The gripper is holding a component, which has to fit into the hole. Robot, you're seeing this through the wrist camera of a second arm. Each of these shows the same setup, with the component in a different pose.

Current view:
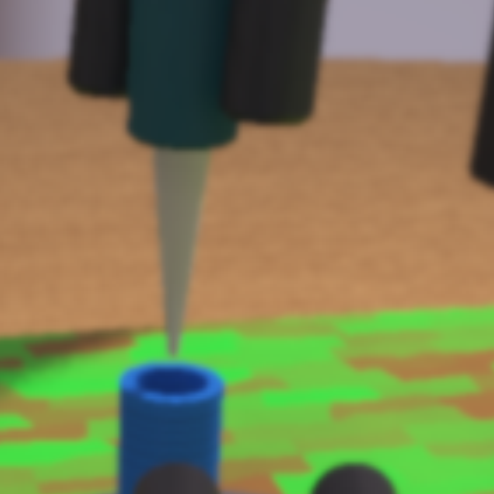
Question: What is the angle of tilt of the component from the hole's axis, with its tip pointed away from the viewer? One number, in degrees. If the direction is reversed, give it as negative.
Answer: 0

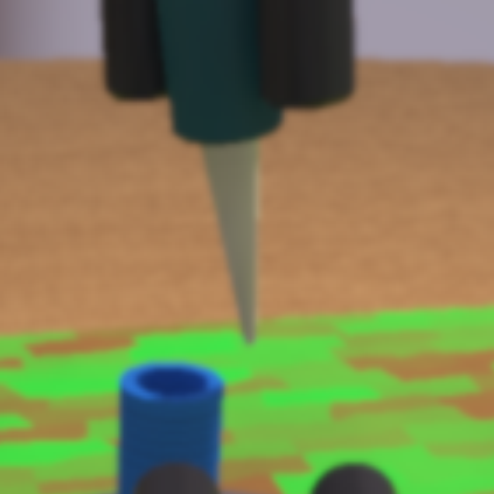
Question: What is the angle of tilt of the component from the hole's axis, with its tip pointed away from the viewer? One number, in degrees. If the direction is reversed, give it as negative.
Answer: +3

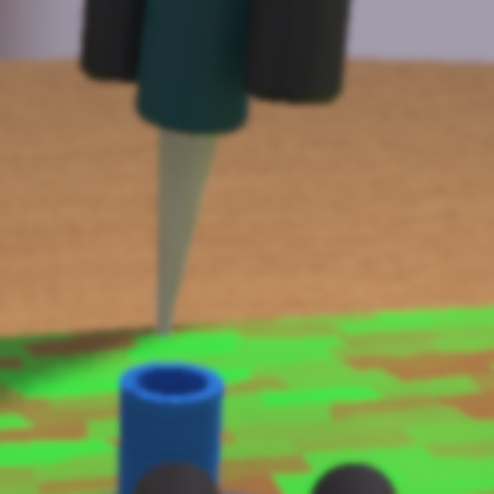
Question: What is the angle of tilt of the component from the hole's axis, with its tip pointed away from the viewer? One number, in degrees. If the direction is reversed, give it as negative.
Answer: +3

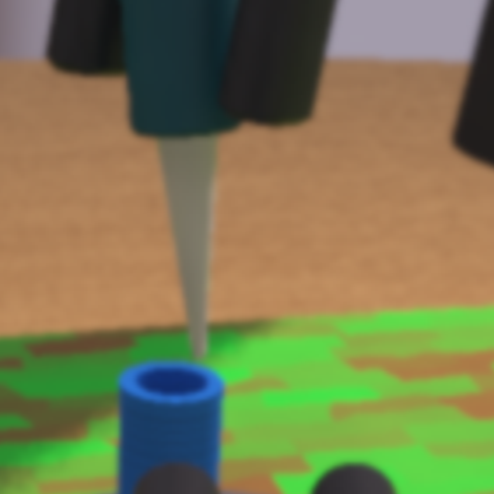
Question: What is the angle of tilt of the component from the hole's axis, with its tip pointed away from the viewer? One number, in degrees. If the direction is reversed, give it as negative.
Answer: -5

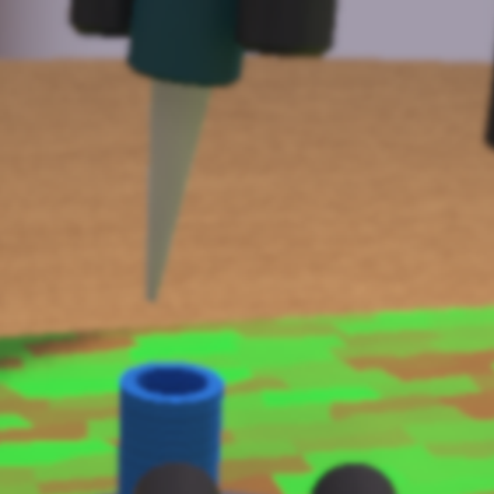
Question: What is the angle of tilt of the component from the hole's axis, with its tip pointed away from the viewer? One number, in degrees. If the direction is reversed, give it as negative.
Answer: 0

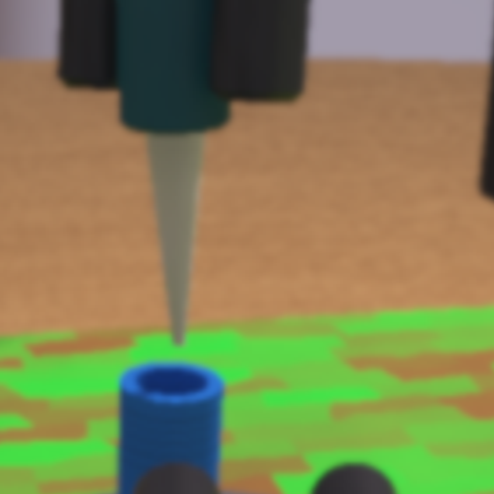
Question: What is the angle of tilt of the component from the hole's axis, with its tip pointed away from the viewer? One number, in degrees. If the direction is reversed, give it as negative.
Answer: -2
